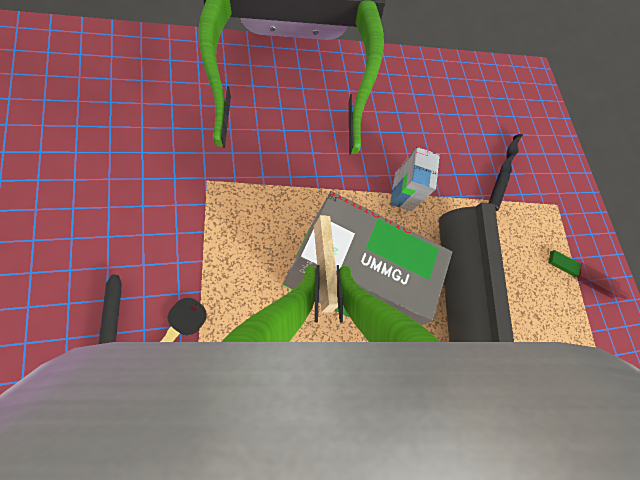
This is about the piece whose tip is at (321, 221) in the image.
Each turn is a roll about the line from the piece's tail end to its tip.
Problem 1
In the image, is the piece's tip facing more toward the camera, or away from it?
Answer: Away
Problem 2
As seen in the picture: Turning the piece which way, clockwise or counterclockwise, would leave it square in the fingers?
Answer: Counterclockwise
